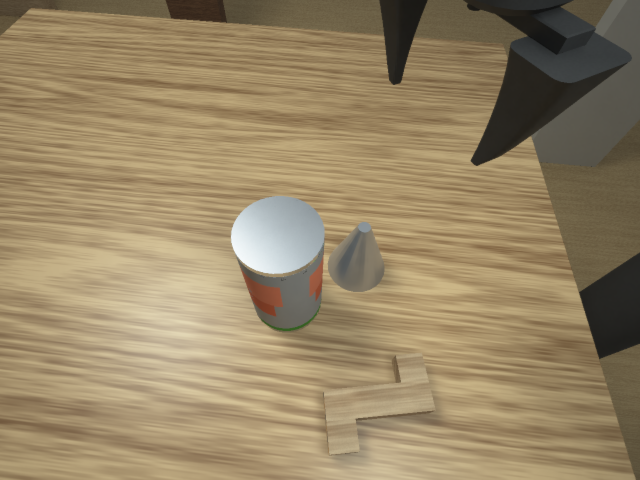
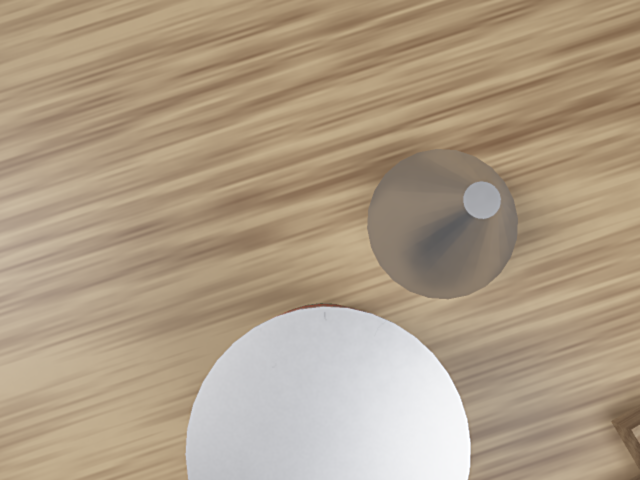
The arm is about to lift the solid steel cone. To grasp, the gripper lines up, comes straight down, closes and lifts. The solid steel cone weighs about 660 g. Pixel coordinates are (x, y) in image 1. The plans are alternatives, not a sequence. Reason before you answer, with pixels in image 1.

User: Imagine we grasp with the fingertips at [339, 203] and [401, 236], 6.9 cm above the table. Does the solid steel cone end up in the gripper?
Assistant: Way in: clear.
Between the pads: nothing. They close 0.2 cm to the side of it.
Answer: No

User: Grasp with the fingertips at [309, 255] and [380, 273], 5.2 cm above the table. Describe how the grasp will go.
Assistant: Way in: a finger hits the can at [307, 211].
Answer: A finger hits the can on the way in.
